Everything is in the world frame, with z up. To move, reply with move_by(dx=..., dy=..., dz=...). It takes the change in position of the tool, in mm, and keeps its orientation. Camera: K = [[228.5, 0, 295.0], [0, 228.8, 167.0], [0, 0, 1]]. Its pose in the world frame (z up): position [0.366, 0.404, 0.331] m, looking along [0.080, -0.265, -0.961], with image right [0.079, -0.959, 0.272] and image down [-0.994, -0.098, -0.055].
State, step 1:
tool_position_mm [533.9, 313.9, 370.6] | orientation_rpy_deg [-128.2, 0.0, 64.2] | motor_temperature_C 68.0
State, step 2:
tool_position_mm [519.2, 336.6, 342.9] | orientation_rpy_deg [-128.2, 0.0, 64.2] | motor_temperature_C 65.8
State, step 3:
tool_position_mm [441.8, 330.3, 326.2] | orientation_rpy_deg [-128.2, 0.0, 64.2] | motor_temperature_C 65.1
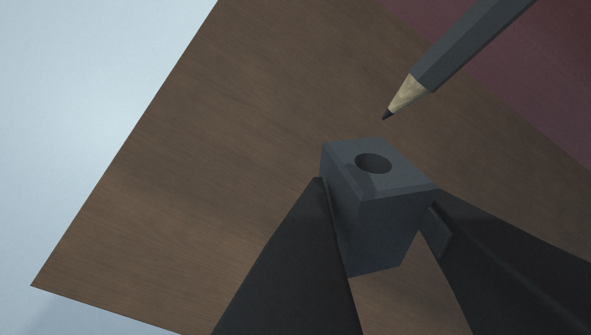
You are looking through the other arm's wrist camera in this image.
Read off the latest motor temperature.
65.1 C

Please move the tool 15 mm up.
move_by(dx=0.0, dy=0.0, dz=15.0)

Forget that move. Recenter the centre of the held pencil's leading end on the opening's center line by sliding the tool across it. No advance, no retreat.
move_by(dx=-1.7, dy=0.8, dz=1.9)
